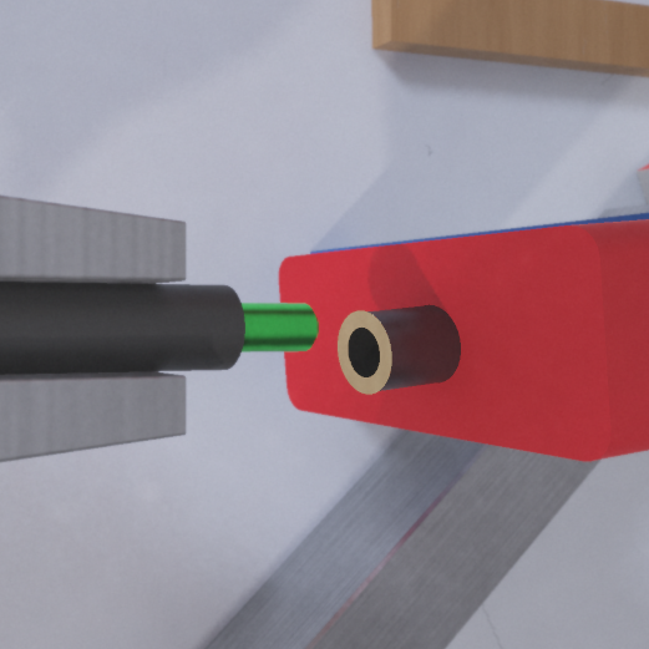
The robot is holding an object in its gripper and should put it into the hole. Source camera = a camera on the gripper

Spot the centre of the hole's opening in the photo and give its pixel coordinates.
[363, 352]

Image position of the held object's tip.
[309, 327]

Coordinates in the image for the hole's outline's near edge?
[380, 350]

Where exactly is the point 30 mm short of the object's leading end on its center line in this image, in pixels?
[59, 327]

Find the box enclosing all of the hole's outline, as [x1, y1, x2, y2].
[347, 327, 380, 377]

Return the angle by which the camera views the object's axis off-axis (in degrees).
55.8°

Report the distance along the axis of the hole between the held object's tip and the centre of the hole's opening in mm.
8.2 mm

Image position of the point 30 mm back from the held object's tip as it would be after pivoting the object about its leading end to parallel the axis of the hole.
[60, 354]

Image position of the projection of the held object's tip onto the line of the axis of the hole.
[304, 359]

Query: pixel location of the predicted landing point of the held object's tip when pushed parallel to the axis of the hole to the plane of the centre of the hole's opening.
[369, 320]

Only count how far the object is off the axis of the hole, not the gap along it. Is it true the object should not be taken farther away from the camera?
No

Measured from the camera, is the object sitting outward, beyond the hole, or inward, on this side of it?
Inward

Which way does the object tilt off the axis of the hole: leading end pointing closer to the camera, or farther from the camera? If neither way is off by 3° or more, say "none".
none
